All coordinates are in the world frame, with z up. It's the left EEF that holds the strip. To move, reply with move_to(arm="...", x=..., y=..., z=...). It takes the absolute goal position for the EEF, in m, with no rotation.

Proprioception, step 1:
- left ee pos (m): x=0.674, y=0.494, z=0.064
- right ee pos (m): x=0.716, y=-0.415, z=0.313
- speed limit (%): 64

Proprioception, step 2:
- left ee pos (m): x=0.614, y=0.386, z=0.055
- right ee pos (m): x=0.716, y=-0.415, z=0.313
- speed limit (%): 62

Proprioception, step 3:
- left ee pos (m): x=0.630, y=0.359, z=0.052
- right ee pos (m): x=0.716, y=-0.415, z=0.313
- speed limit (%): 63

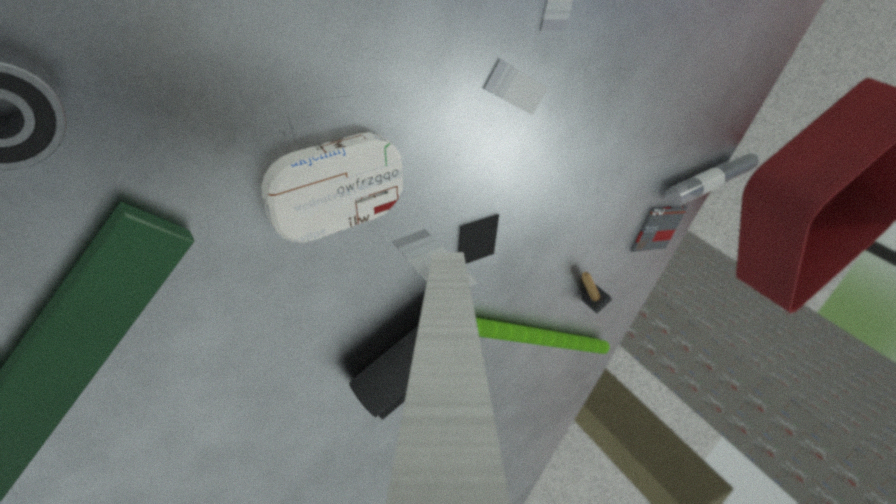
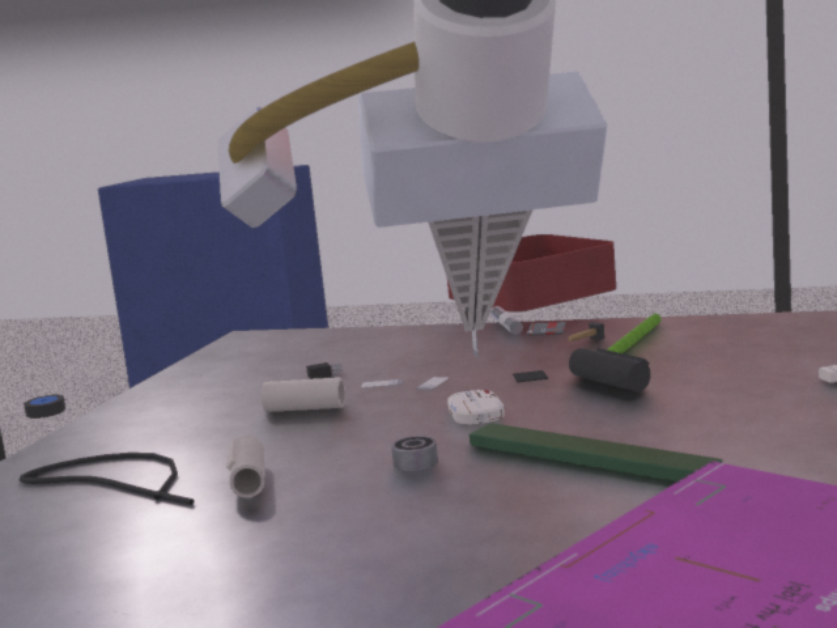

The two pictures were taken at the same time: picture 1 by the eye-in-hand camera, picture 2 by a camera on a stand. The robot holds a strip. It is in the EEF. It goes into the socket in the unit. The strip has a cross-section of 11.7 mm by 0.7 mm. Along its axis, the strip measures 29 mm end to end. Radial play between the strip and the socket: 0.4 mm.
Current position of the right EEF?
x=0.716, y=-0.415, z=0.313
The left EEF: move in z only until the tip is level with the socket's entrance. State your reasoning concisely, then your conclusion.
Now at x=0.630, y=0.359, z=0.052
Move by x=0.000, y=0.000, z=-0.025
x: 0.630 + 0.000 = 0.630
y: 0.359 + 0.000 = 0.359
z: 0.052 - 0.025 = 0.027
=> move_to(arm="left", x=0.630, y=0.359, z=0.027)
